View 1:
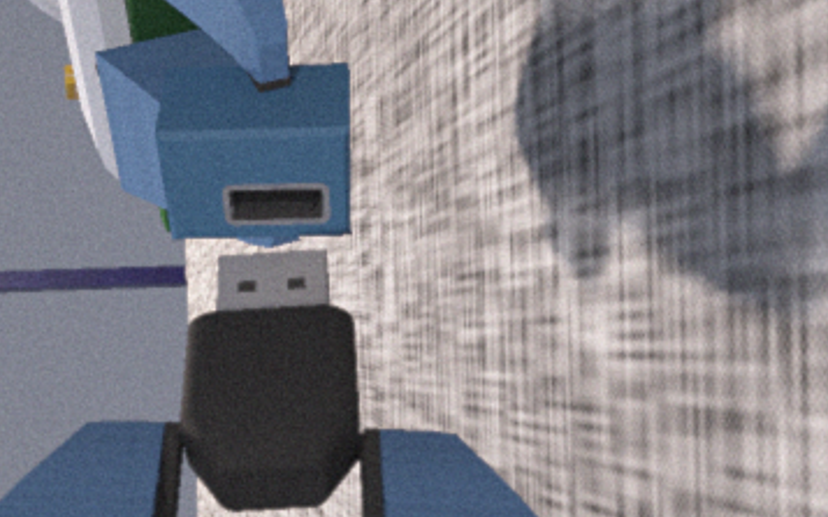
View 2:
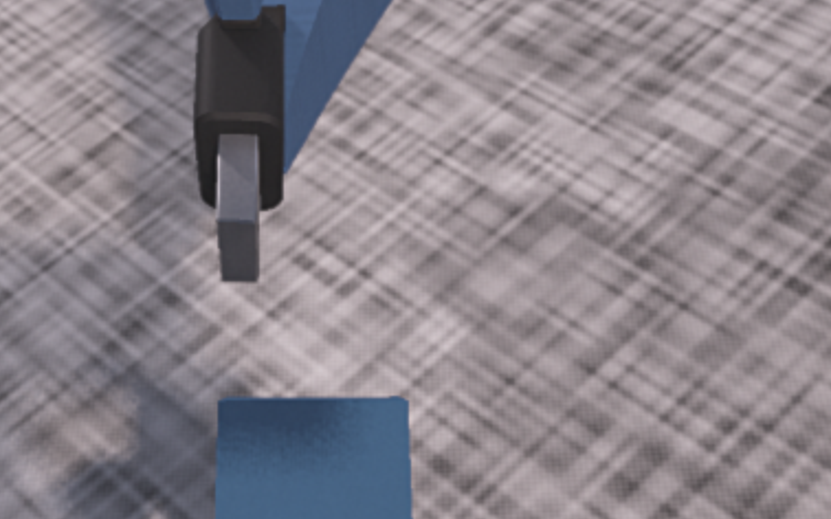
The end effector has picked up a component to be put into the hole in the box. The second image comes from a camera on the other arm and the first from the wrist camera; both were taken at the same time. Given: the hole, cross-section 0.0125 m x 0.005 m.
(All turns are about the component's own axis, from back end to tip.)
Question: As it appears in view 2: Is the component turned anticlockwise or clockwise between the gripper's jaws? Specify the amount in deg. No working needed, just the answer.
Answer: Clockwise, 7°

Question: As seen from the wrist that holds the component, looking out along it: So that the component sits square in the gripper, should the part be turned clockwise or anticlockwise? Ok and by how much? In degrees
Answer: Clockwise, 7°

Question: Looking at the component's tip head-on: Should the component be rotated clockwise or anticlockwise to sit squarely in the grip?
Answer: Anticlockwise

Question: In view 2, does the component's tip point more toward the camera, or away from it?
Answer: Toward
